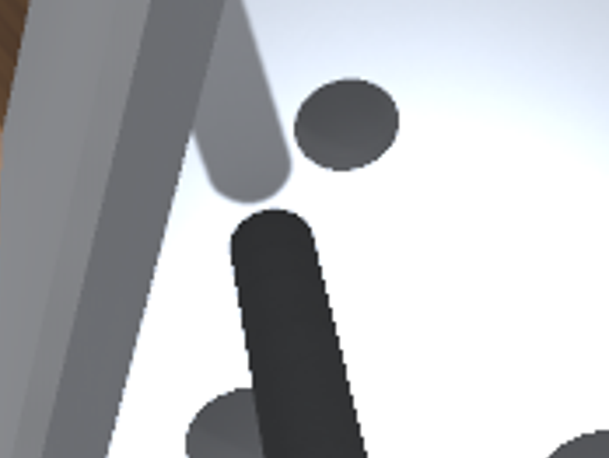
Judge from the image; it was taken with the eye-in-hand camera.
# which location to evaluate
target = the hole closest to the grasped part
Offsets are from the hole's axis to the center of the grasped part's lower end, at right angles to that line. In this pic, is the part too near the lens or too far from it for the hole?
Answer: Too far
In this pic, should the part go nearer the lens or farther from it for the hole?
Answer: Nearer
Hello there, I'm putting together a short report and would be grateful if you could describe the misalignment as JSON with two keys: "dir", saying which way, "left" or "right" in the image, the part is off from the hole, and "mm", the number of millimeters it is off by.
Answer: {"dir": "left", "mm": 10}
